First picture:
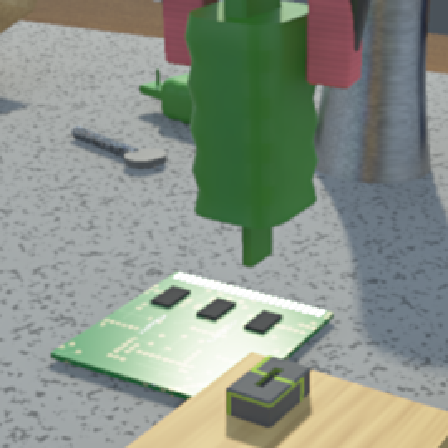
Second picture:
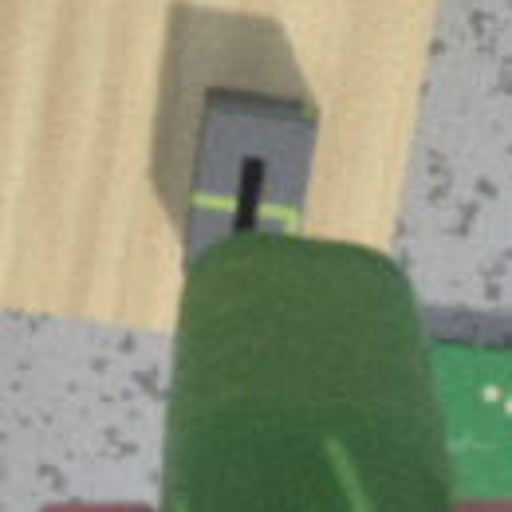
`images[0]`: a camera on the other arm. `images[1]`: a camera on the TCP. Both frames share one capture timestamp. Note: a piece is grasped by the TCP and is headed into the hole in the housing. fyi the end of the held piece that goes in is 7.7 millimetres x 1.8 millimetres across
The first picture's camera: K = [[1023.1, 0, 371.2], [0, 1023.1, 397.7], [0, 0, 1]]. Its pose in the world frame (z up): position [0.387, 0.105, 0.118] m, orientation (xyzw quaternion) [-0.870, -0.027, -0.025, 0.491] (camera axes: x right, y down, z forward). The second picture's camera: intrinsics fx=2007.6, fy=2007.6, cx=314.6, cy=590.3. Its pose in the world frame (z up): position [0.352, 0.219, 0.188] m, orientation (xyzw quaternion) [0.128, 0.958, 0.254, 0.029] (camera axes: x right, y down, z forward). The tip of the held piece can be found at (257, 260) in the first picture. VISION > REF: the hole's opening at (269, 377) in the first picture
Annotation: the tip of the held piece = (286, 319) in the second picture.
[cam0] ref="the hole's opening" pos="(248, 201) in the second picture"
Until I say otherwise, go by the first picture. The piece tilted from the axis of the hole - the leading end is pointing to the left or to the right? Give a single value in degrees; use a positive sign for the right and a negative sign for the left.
2
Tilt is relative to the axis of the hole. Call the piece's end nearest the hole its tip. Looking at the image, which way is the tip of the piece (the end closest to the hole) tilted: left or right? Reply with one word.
right
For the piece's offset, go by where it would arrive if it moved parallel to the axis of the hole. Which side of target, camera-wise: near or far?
Far.
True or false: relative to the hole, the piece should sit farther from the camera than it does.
False
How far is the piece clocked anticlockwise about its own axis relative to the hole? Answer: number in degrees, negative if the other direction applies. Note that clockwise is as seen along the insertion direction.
1
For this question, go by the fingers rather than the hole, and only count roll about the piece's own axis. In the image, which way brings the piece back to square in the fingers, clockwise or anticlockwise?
anticlockwise
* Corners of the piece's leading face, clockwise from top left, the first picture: (242, 266), (264, 251), (272, 253), (251, 268)
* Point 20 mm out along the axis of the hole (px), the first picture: (271, 280)
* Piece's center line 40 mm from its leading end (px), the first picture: (253, 28)
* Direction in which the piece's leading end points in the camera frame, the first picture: [-0.04, 0.85, 0.52]
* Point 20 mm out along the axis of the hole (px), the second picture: (243, 284)
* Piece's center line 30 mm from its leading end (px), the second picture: (297, 489)
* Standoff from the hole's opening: 22.6 mm
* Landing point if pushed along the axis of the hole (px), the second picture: (286, 221)
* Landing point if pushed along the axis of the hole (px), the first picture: (256, 369)
